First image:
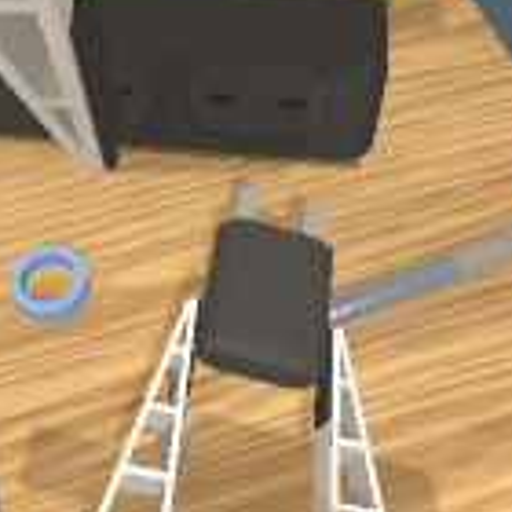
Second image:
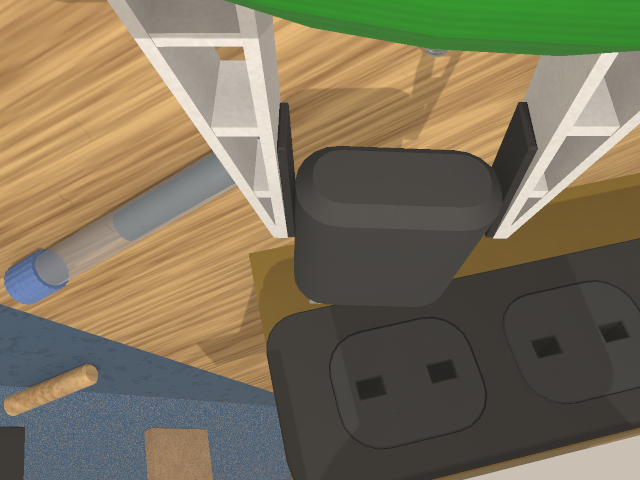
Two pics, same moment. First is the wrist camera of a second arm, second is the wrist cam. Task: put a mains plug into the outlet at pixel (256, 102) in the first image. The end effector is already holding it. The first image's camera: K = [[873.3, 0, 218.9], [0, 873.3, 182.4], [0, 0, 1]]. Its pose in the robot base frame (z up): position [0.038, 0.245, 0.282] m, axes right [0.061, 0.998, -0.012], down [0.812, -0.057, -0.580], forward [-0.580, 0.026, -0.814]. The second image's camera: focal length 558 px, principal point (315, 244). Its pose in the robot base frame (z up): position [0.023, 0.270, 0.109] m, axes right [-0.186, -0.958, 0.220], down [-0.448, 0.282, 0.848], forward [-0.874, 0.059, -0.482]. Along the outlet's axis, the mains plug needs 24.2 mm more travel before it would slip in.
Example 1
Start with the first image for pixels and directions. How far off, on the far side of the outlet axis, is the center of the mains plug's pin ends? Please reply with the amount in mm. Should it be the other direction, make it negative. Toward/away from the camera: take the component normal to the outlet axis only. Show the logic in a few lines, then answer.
The first image: tip at (281, 199), outlet at (256, 102)
The second image: tip at (361, 298), outlet at (406, 379)
Let g be the gap along the axis, d the offset away from the first image's camera, and s the offset to the right in the first image
s ≈ 10.8 mm
In the first image it looks 29.9 mm out along the axis: 0.76 g + 0.65 d - 0.02 s = 29.9
In the second image it looks -19.5 mm across the axis (right is positive): -0.62 d - 0.78 s = -19.5
Solving: g = 24.3 mm, d = 17.9 mm
So: 17.9

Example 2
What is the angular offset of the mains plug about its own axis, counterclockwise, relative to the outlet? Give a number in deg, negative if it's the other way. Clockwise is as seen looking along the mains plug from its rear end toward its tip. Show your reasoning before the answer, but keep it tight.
Across its tip, its midline runs from (238, 187) to (323, 210)
Matched to the outlet, that would run from (237, 194) to (325, 204)
So it's rolled about 14° clockwise
So: -14

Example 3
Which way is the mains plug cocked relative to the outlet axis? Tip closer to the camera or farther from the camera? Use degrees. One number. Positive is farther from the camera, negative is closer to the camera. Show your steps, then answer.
If it were straight, the mains plug would be seen about 55° from end-on
It's seen about 51° from end-on
Its rear end leans 55 - 51 = 4° closer to the camera, so its tip points farther from the camera
So: 4

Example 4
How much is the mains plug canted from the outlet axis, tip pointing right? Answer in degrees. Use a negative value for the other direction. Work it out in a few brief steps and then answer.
Tip at (281, 199)
50 mm back along its center line: (262, 333)
If it were straight, that would be at (269, 341)
The difference has a component of 7.9 px left
At about 3.5 px/mm, that's 7.9 / 3.5 = 2.3 mm
Its rear end leans asin(2.3 / 50) = 3° that way, so its tip points right
So: 3

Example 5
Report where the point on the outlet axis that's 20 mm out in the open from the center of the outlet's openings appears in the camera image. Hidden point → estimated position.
(251, 151)

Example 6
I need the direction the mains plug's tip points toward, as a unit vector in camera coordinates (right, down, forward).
[0.15, -0.75, 0.64]

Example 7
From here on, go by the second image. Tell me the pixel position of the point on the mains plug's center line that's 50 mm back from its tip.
(391, 211)

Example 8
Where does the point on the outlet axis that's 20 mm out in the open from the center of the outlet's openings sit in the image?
(415, 358)

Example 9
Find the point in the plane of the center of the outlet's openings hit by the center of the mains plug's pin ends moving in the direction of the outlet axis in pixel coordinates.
(357, 330)

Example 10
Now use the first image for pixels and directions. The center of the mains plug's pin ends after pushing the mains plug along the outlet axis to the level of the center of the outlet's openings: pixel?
(286, 140)

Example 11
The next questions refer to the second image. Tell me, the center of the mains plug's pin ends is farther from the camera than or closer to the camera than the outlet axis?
farther

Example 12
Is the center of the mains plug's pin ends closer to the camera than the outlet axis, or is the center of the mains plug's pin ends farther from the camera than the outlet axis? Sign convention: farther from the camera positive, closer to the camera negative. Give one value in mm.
10.7
